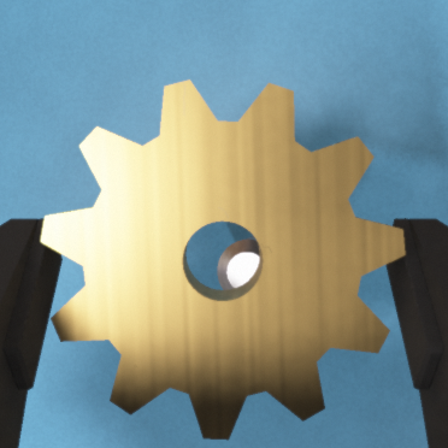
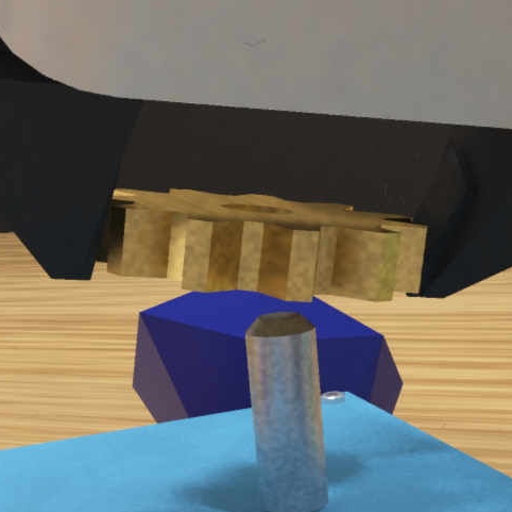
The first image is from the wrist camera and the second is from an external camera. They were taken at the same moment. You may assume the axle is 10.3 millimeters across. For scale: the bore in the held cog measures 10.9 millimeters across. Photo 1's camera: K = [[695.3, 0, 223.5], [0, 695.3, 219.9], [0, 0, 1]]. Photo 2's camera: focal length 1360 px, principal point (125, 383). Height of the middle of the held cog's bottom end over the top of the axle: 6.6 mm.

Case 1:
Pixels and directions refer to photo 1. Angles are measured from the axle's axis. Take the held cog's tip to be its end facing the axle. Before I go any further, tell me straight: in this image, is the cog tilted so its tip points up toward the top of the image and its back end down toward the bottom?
Yes
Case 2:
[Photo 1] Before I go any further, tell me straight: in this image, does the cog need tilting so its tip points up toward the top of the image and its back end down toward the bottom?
No
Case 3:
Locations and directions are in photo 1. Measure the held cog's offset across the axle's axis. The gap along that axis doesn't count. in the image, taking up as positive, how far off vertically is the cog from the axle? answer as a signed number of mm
+3.4 mm
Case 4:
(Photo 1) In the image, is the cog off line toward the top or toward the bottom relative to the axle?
Toward the top
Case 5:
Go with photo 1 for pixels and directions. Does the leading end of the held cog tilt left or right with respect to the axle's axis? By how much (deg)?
11 degrees left
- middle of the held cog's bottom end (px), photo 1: (222, 253)
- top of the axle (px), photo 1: (247, 272)
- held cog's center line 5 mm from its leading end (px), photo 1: (222, 257)
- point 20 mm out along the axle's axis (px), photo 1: (223, 288)
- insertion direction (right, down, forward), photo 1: [0.19, -0.02, 0.98]
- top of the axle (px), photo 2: (278, 316)
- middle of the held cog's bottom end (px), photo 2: (251, 271)
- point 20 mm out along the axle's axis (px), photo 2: (267, 179)
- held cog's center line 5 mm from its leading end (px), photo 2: (254, 238)
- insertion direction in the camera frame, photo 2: [0.11, 0.97, 0.23]
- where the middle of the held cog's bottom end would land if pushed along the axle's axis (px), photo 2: (255, 315)
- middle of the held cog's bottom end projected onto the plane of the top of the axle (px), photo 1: (230, 250)
